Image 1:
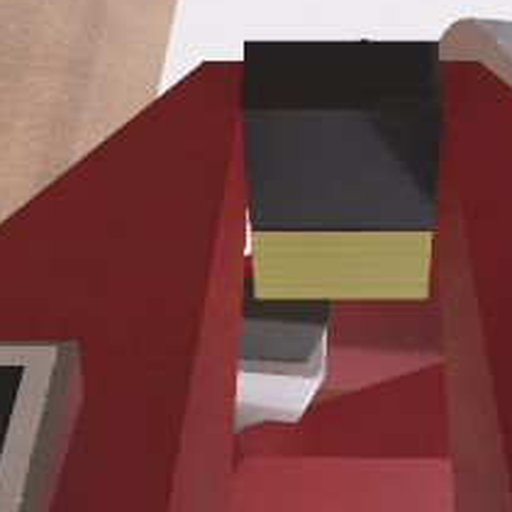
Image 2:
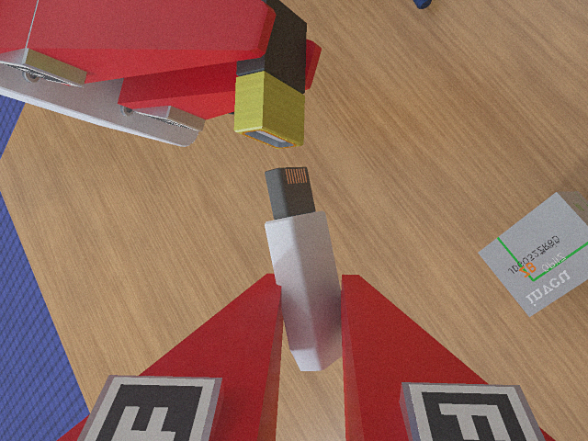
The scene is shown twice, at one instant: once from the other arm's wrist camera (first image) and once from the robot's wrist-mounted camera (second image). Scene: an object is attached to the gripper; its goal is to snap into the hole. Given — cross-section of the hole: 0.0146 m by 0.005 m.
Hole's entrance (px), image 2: (270, 139)
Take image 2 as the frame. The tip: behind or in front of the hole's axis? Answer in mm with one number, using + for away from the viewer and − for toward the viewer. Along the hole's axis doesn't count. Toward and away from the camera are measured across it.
6.8
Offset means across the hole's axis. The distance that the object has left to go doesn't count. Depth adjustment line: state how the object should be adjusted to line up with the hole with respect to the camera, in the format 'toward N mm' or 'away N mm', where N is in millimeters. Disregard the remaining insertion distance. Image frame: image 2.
toward 6.8 mm
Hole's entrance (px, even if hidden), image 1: (341, 267)
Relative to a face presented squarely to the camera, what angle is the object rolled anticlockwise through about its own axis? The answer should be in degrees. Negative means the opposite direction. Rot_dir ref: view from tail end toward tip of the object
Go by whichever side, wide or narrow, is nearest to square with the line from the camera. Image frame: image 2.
31
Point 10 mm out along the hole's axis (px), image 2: (268, 181)
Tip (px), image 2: (286, 169)
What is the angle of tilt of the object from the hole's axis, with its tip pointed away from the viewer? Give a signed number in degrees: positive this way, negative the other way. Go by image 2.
-6
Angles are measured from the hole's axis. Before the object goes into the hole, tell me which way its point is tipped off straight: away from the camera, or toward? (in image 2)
Toward
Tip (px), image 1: (266, 298)
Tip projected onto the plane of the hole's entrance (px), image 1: (264, 271)
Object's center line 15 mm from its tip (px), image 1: (244, 349)
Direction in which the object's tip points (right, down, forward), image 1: [0.21, -0.60, -0.77]
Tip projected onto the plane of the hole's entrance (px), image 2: (287, 147)
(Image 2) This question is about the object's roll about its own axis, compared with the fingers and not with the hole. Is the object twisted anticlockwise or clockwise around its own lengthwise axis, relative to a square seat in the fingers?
Anticlockwise
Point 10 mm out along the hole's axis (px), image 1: (341, 317)
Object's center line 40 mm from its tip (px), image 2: (318, 329)
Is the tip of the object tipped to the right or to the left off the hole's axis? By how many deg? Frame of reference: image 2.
Left, 13°
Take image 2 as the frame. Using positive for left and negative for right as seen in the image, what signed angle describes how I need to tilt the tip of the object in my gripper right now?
-13°
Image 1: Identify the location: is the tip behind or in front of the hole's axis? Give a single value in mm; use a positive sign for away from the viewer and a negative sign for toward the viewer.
0.0
